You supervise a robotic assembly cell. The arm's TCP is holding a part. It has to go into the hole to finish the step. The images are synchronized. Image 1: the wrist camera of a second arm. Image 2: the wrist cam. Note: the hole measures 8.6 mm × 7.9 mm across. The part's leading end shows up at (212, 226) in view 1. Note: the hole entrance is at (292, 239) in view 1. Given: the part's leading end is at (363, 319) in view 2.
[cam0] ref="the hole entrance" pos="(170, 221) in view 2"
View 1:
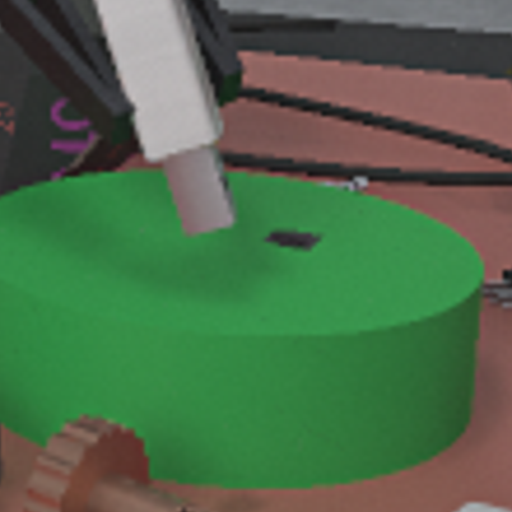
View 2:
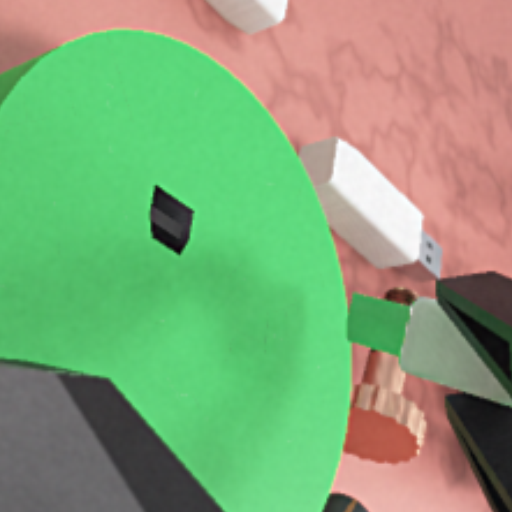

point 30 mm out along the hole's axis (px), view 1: (303, 55)
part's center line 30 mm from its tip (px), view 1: (148, 27)
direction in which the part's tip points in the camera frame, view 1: [0.31, 0.95, 0.02]
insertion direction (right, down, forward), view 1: [-0.02, 0.98, 0.19]
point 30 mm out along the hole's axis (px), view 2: (355, 173)
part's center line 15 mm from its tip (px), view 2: (448, 342)
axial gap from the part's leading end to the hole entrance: 10.9 mm
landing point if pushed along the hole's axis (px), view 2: (303, 328)
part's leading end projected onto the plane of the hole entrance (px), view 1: (208, 298)

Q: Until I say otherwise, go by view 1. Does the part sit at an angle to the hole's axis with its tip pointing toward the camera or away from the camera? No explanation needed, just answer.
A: toward

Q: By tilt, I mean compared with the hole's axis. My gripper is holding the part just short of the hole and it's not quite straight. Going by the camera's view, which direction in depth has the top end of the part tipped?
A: Away from the camera

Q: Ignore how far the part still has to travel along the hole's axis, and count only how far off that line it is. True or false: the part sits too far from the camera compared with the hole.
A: False

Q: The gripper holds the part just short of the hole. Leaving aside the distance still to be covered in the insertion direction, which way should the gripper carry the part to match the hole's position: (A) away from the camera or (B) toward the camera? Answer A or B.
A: A

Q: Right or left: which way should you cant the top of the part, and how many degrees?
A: Right, 21 degrees

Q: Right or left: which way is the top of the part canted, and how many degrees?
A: Left, 21 degrees

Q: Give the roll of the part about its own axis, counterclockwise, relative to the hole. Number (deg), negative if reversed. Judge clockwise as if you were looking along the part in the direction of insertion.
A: 15

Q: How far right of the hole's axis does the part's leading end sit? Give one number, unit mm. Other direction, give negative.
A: -11.9
